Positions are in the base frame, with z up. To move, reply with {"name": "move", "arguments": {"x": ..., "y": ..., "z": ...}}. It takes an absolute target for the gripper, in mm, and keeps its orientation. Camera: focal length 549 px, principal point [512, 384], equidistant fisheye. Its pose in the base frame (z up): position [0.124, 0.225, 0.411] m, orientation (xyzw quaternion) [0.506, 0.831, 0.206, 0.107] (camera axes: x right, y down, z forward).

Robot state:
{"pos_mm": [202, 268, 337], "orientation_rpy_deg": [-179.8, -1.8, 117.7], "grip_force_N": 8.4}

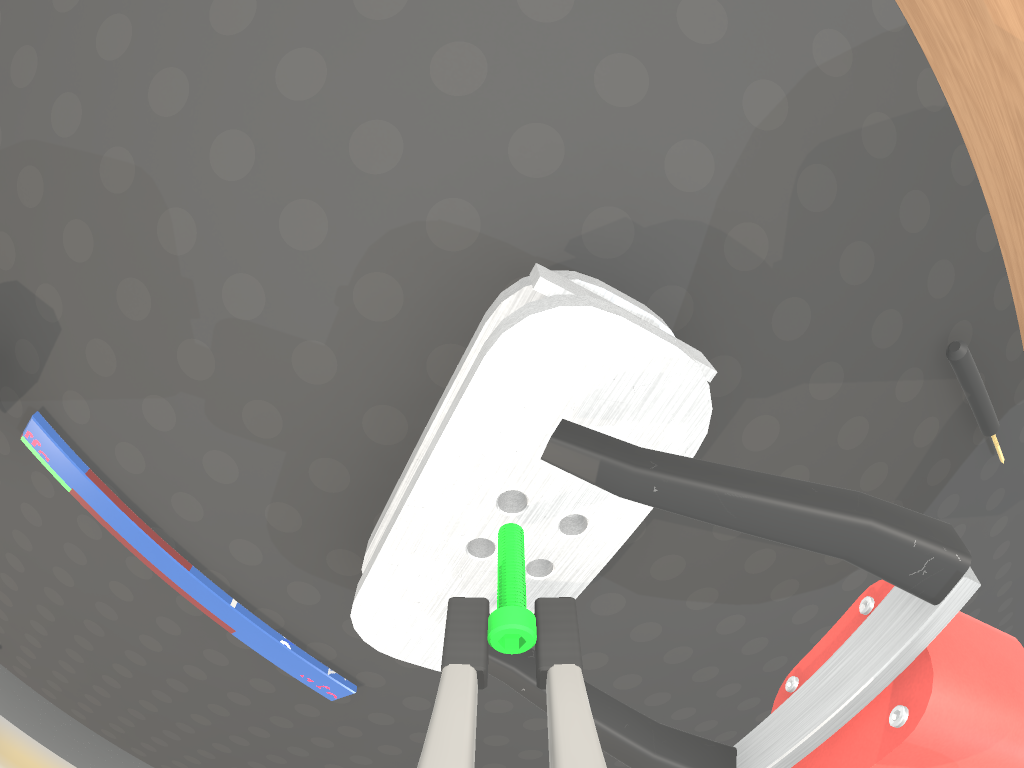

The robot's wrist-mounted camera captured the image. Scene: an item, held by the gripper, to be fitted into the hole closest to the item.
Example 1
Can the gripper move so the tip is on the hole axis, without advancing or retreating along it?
{"name": "move", "arguments": {"x": 197, "y": 266, "z": 337}}
